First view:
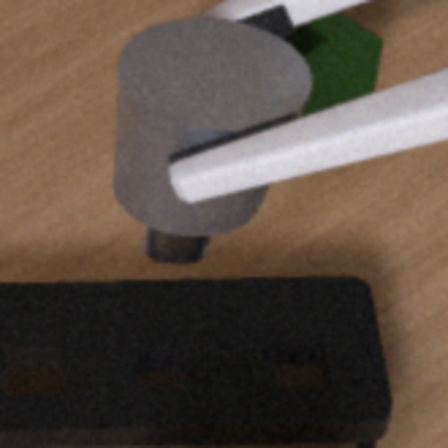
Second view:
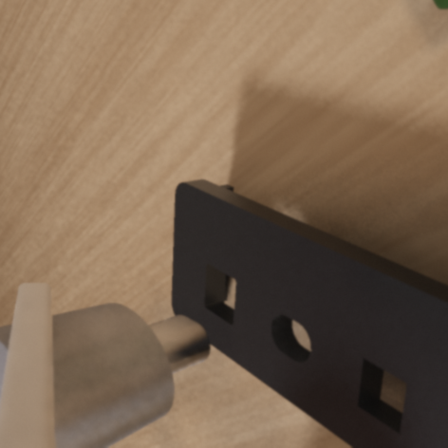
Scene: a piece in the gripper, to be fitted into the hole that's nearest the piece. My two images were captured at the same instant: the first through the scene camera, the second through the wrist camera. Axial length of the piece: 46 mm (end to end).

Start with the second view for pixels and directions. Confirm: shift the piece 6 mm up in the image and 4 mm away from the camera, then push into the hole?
No. That move goes the wrong way. Swing the piece's rear end 5° up in the image and 3° away from the camera, pivoting on its tip. Turn it 2° clockwise, as seen from its rear end. Move the piece 6 mm down in the image and 4 mm away from the camera. Then push it straight in.

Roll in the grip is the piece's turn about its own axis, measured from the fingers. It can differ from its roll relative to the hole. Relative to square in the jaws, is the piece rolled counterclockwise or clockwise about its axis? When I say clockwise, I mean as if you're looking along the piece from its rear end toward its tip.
counterclockwise
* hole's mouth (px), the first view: (167, 367)
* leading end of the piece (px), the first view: (174, 248)
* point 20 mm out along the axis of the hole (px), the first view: (172, 300)
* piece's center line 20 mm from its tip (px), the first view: (191, 175)
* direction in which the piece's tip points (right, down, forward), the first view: [-0.10, 0.55, 0.83]
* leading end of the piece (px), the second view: (191, 337)
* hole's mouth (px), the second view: (290, 338)
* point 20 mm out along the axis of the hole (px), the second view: (218, 357)
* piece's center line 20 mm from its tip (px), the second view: (115, 365)
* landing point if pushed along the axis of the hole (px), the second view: (293, 312)
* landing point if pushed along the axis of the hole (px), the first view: (166, 343)

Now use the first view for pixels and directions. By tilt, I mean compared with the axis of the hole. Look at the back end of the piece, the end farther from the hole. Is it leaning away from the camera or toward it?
Toward it
